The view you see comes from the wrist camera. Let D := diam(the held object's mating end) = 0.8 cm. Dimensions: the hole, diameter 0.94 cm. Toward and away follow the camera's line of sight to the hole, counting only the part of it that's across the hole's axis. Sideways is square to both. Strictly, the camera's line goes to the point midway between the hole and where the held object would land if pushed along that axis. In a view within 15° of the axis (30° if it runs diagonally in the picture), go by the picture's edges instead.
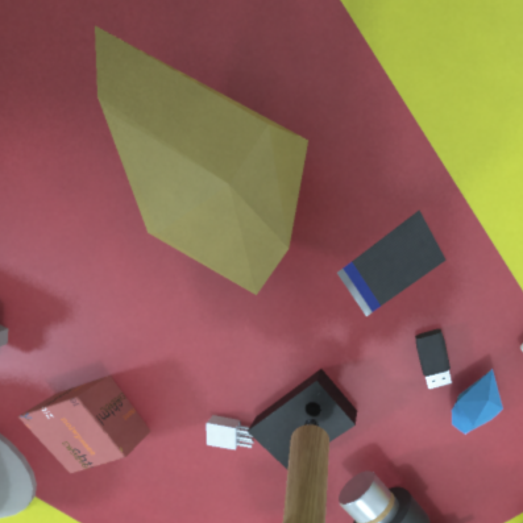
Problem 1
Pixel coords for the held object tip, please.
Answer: x=311, y=424
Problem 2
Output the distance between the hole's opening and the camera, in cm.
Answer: 24.6 cm
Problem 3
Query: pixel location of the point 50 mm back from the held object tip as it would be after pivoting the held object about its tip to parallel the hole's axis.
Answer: x=294, y=474
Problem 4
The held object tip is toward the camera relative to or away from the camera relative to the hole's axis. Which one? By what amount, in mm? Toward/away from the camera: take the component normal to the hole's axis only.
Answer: away, 3.7 mm
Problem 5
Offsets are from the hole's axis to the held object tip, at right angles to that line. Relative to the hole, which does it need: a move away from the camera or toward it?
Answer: toward
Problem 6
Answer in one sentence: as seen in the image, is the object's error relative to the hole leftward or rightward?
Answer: Its error is rightward.
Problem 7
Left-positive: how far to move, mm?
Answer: 1.8 mm
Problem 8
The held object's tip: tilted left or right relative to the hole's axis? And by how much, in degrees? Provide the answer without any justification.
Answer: left, 7°
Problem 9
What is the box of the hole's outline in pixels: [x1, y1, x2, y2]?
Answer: [305, 402, 321, 416]
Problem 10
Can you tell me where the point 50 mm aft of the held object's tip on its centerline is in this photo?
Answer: x=307, y=479
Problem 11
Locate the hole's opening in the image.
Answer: x=313, y=409
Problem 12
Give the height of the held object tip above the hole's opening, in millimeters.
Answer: 10.6 mm
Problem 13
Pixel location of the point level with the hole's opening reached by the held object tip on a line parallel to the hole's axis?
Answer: x=314, y=415
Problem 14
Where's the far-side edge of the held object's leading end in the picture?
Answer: x=309, y=429
